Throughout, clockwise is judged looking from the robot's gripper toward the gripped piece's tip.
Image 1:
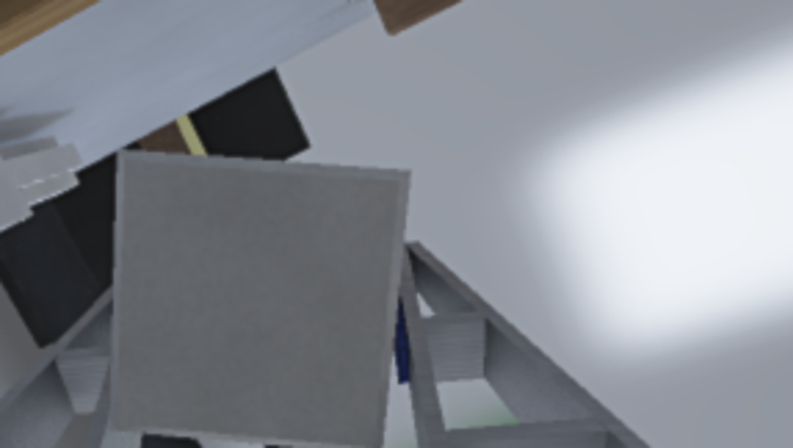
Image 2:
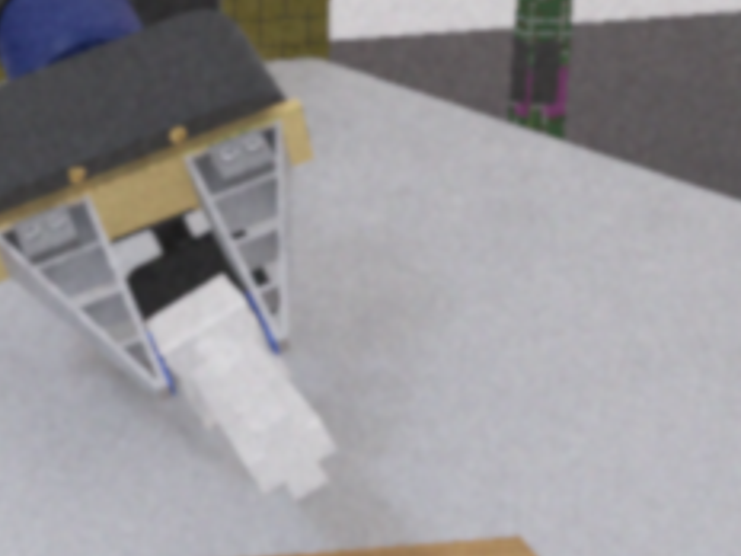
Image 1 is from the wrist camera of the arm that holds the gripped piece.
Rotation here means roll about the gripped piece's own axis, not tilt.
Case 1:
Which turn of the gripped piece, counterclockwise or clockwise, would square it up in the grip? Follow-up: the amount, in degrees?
counterclockwise, 10.2 degrees
